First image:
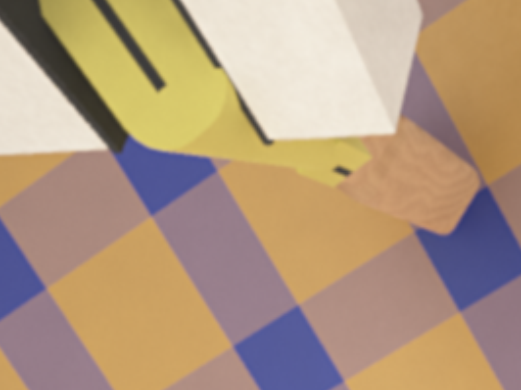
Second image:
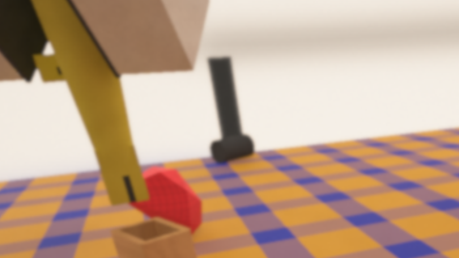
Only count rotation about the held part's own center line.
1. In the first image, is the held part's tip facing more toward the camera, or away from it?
away

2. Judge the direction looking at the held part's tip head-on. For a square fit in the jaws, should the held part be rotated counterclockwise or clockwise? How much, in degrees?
counterclockwise, 31°
